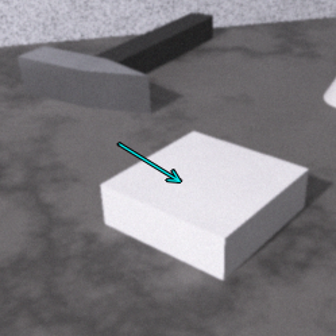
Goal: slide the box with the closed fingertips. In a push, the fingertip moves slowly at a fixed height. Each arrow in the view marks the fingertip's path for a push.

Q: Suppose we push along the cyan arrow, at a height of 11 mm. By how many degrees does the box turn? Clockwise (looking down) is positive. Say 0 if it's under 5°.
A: 0
